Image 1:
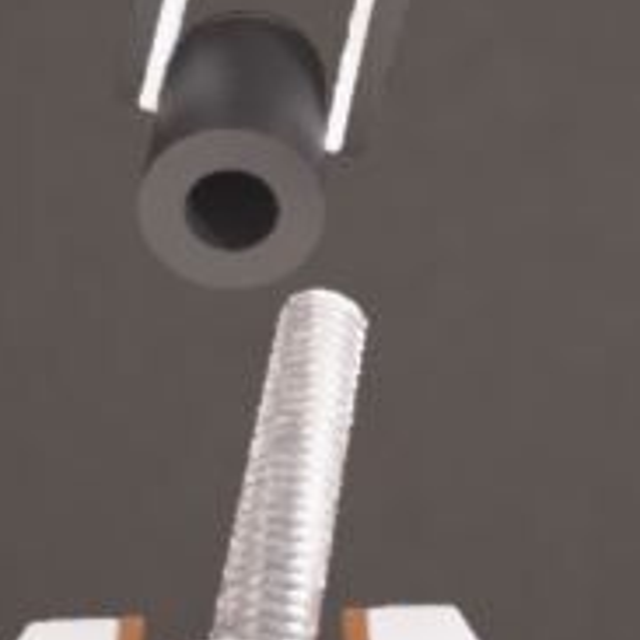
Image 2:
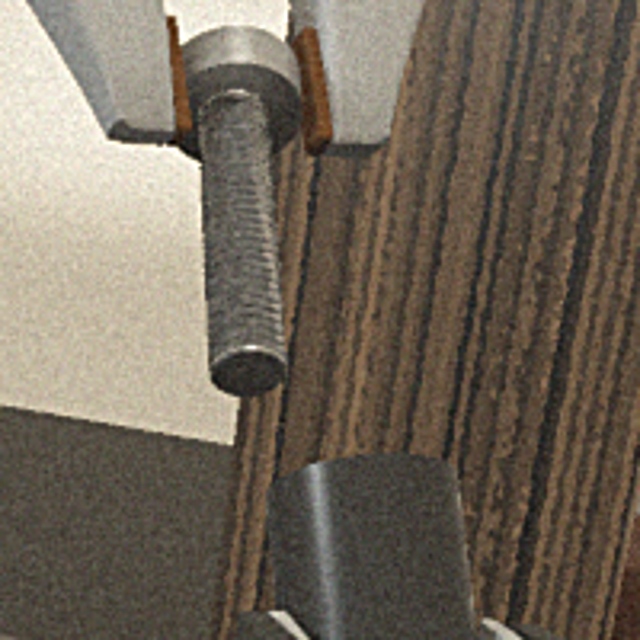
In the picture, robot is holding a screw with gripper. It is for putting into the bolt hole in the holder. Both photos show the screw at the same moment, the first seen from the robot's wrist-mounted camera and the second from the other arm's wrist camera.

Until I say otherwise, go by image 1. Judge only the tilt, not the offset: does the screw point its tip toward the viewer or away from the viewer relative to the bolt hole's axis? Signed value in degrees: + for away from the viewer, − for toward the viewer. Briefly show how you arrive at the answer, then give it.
If it were straight, the screw would be seen about 36° from end-on
It's seen about 50° from end-on
Its back end leans 50 - 36 = 14° away from the viewer, so its tip points toward the viewer
=> -14
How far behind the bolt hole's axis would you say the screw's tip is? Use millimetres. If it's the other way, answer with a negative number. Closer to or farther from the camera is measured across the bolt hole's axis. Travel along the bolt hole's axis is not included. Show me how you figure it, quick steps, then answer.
Image 1: tip at (323, 316), bolt hole at (231, 210)
Image 2: tip at (248, 374), bolt hole at (360, 486)
Let g be the gap along the axis, d the offset away from image 1's camera, and s the offset to the right in image 1
s ≈ 9.3 mm
In image 1 it looks 8.7 mm out along the axis: 0.53 g + 0.85 d - 0.05 s = 8.7
In image 2 it looks 12.4 mm out along the axis: 0.95 g - 0.29 d + 0.13 s = 12.4
Solving: g = 12.7 mm, d = 2.9 mm
=> +2.9
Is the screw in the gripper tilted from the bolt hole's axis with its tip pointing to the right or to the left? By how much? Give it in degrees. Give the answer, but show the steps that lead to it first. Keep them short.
Tip at (323, 316)
30 mm back along its center line: (266, 623)
If it were straight, that would be at (322, 562)
The difference has a component of 50.9 px to the left
At about 13.4 px/mm, that's 50.9 / 13.4 = 3.8 mm
Its back end leans asin(3.8 / 30) = 7° that way, so its tip points to the right
=> Right, 7°
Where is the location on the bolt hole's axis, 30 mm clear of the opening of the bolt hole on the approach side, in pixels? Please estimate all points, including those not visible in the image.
(208, 411)
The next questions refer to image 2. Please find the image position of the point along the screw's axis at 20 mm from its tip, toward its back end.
(239, 224)
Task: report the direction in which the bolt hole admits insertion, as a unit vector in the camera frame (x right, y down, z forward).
[0.06, 0.97, -0.25]
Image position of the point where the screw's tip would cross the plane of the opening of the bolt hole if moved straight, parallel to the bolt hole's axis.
(259, 495)
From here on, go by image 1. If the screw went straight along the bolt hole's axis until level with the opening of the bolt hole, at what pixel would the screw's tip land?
(323, 240)
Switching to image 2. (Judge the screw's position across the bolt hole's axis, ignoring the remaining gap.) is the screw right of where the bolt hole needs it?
no
